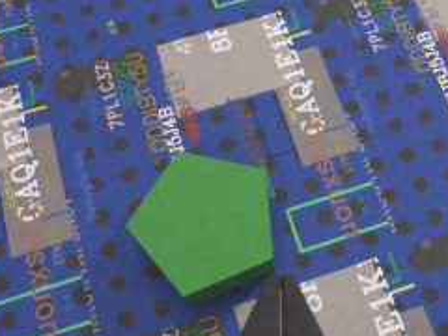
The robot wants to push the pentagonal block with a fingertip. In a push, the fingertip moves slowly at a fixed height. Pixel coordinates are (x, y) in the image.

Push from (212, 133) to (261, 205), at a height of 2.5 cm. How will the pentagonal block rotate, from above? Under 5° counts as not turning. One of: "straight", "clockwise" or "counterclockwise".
clockwise
